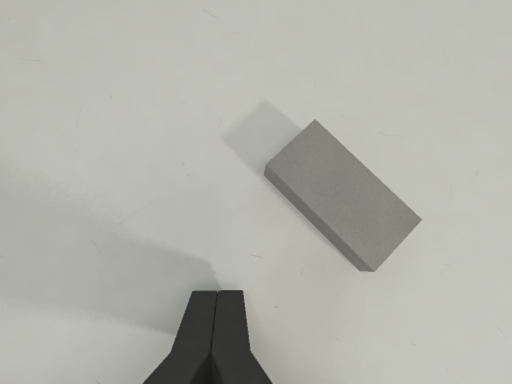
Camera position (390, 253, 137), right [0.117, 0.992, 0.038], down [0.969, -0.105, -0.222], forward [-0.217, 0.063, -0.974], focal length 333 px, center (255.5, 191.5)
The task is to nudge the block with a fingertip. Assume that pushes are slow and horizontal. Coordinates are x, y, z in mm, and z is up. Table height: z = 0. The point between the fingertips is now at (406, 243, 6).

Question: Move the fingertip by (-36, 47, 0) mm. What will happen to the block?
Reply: It slides along with almost no turn.

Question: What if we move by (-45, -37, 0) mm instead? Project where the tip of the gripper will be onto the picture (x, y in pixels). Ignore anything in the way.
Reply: (114, 206)

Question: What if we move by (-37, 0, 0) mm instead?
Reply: (209, 217)
